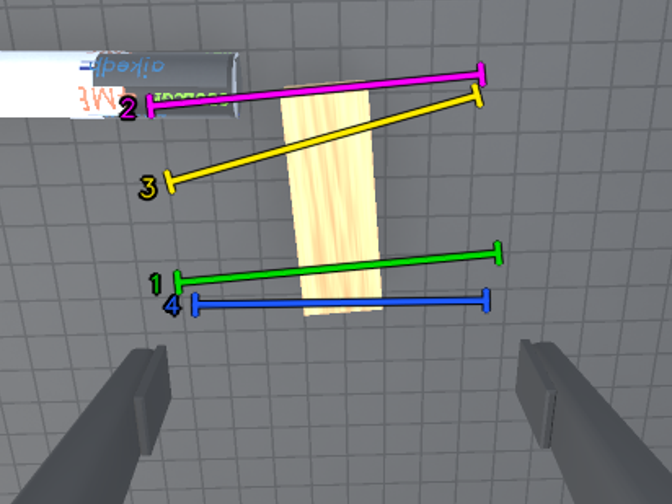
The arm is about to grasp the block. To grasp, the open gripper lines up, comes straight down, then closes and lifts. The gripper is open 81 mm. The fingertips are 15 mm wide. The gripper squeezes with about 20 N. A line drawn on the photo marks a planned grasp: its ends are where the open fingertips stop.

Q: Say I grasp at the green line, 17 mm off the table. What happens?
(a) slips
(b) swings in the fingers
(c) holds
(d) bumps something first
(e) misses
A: e
